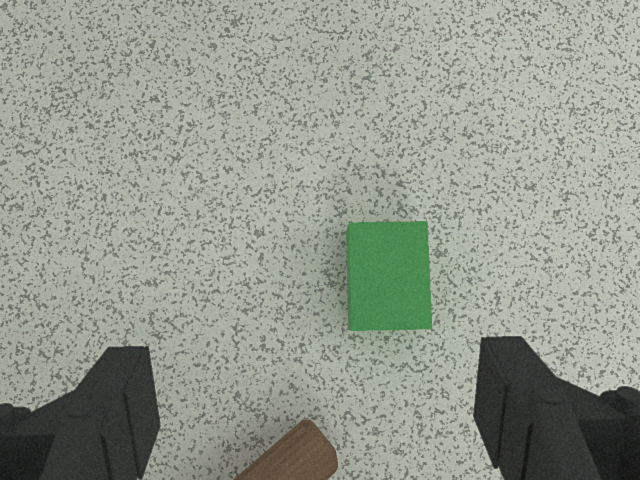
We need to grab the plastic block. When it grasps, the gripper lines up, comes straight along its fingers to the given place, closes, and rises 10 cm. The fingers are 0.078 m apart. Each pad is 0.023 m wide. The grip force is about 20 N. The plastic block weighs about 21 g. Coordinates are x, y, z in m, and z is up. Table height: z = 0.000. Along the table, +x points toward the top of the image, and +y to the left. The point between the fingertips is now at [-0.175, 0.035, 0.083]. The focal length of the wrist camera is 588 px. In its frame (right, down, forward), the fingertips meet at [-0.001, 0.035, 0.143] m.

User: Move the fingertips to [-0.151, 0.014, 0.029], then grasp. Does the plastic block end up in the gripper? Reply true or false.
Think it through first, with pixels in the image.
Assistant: Open fingertips: [263, 295] and [492, 289]
Their height above the table: 0.029 m
Way in: clear.
Between the pads: nothing. They close 0.002 m short of it.
Answer: false

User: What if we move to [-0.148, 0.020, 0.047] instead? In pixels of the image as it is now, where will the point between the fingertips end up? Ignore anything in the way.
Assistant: [364, 278]

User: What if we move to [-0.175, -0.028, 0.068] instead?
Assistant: [549, 376]

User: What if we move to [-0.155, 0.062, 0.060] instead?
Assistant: [219, 301]

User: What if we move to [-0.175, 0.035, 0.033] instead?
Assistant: [314, 366]

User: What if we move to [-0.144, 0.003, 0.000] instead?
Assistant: [398, 278]

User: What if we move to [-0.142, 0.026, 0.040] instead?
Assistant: [342, 261]

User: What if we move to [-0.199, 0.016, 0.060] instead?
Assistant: [382, 462]

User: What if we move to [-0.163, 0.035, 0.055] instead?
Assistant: [316, 329]
